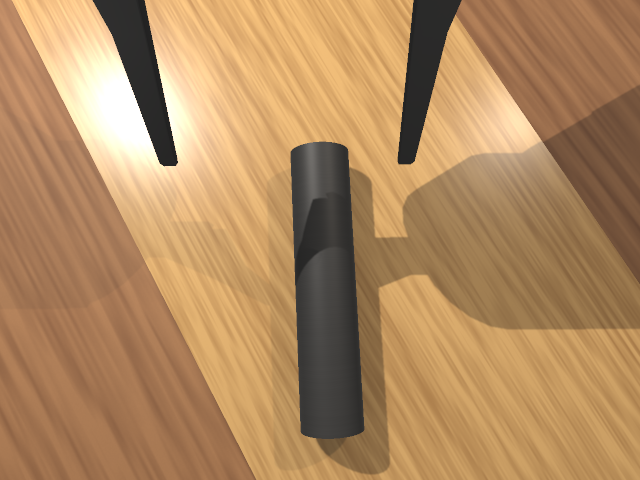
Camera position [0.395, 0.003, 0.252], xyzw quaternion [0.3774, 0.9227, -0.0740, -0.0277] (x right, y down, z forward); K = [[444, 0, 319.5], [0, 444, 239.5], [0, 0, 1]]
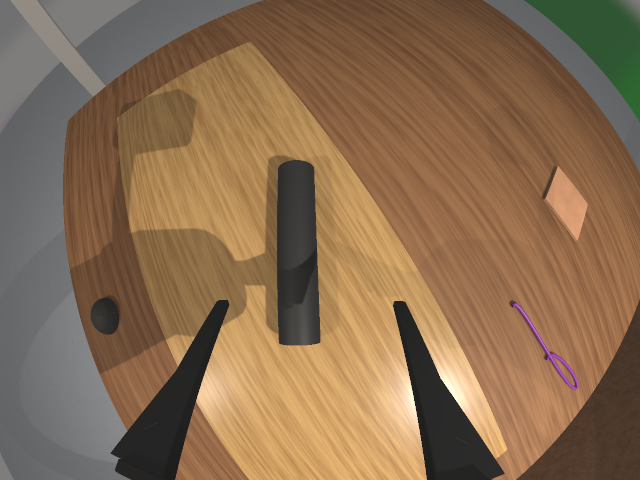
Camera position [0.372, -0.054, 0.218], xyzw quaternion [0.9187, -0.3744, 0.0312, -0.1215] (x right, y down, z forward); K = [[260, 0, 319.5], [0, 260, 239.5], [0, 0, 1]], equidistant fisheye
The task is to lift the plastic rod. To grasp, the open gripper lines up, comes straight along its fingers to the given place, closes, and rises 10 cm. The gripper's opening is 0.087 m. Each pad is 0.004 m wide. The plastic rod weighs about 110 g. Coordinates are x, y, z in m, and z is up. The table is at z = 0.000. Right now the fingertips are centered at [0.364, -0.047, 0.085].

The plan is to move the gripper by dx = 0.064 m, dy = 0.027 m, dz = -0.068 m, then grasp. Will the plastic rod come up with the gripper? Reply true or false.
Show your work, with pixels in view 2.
Open fingertips: [296, 225] and [401, 224]
Their height above the table: 0.016 m
Way in: a finger hits the plastic rod at [292, 242].
Answer: false
